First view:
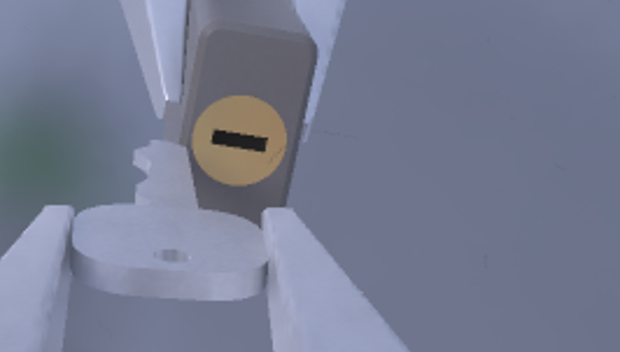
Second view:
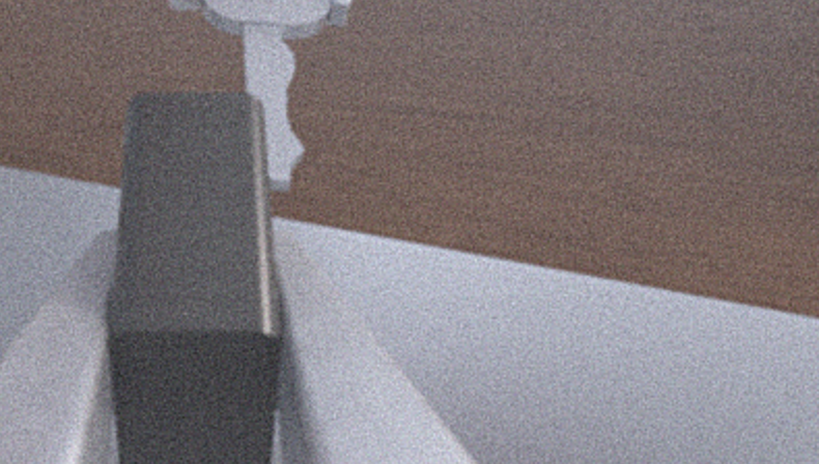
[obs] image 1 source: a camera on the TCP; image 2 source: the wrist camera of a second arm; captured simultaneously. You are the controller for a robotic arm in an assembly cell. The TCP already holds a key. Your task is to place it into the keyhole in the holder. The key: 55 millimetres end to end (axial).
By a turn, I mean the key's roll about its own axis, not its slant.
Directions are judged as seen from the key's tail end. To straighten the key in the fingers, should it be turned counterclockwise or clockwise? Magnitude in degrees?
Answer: counterclockwise, 4 deg

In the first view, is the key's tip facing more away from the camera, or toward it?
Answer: away

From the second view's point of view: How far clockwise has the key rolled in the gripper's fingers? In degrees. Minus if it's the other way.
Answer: -4

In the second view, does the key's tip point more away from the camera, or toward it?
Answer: toward
